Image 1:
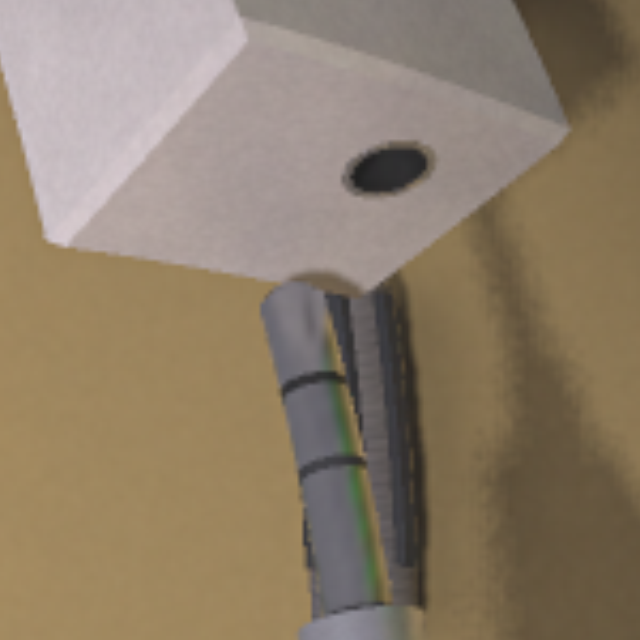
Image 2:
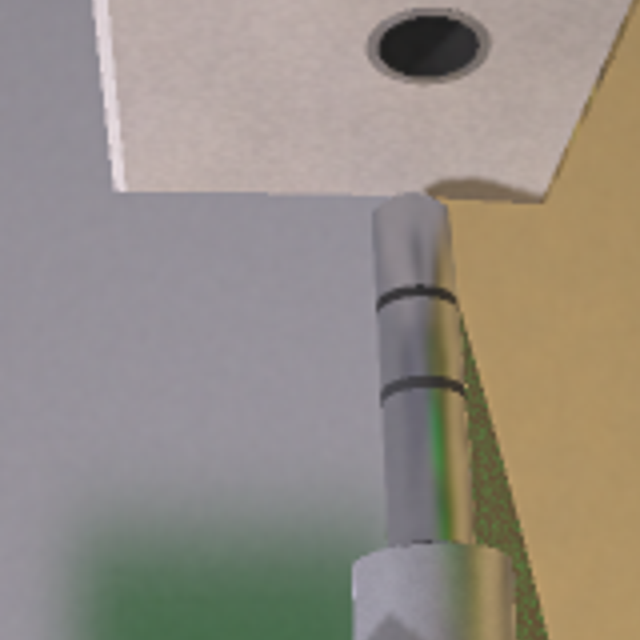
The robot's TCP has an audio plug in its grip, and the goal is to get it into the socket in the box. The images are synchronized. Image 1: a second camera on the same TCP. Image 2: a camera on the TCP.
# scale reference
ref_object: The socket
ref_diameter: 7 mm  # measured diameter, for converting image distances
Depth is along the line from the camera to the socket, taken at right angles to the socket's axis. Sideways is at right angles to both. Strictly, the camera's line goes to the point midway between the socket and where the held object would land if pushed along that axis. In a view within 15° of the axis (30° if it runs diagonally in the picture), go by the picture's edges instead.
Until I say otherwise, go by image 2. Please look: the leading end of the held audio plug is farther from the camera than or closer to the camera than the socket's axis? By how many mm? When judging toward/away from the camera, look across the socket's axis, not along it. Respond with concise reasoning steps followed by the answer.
Image 2: tip at (410, 207), socket at (428, 47)
Image 1: tip at (289, 293), socket at (389, 169)
Let g be the gap along the axis, d the offset away from image 2's camera, and s the offset to the right in image 2
s ≈ -2.4 mm
In image 2 it looks 12.8 mm out along the axis: 0.77 g + 0.64 d + 0.01 s = 12.8
In image 1 it looks -12.8 mm across the axis (right is positive): -0.63 d + 0.78 s = -12.8
Solving: g = 2.2 mm, d = 17.3 mm
=> 17.3 mm farther
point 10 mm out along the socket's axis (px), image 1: (426, 280)
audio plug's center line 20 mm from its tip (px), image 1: (339, 507)
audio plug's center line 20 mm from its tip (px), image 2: (425, 436)
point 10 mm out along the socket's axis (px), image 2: (440, 163)
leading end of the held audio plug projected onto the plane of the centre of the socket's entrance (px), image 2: (408, 184)
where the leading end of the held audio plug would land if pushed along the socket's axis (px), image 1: (283, 271)
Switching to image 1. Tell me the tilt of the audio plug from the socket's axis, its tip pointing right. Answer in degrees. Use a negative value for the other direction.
0
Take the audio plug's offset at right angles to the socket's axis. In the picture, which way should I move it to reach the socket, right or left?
right
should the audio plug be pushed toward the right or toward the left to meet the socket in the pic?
toward the right
